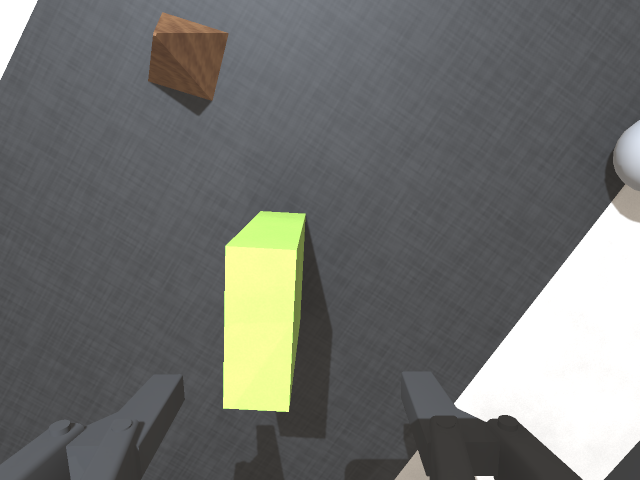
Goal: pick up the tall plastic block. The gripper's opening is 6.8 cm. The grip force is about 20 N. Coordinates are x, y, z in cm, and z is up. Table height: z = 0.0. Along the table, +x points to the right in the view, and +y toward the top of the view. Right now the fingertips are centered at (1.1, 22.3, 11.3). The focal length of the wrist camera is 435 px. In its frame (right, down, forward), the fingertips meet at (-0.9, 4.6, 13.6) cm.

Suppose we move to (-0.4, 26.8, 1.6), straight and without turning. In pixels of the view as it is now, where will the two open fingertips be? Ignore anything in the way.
(207, 205) and (339, 204)

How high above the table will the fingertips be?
1.6 cm

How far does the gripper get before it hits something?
About 10.0 cm

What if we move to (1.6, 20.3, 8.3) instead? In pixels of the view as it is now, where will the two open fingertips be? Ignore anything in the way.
(224, 392) and (398, 390)

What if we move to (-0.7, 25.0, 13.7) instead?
(76, 336) and (349, 333)

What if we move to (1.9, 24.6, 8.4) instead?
(226, 288) and (410, 286)

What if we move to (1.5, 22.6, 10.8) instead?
(199, 369) and (409, 367)
